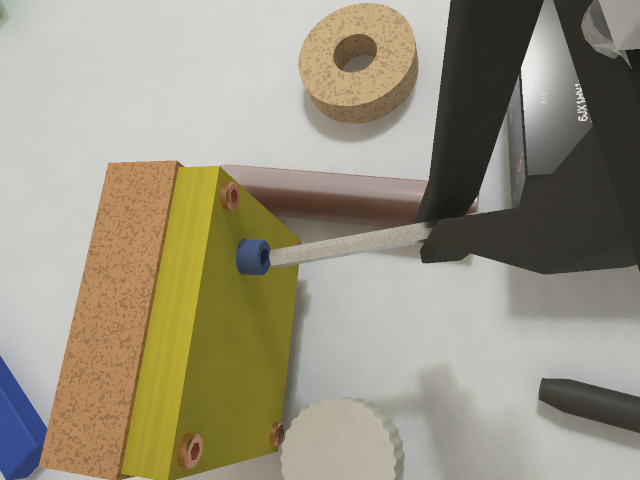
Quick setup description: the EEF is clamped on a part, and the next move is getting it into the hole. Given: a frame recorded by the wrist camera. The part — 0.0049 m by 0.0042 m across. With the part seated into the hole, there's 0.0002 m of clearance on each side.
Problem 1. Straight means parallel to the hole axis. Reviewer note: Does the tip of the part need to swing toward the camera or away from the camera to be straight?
The tip needs to swing 3° away from the camera.
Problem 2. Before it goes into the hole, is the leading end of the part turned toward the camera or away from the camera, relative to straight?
toward
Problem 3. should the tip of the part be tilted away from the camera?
yes
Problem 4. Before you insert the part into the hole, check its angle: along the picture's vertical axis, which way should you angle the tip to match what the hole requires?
Up
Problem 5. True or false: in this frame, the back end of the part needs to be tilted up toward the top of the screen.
False
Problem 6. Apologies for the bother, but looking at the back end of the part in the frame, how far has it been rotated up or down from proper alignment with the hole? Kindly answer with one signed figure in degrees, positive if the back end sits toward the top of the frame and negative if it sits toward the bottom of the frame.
+11°
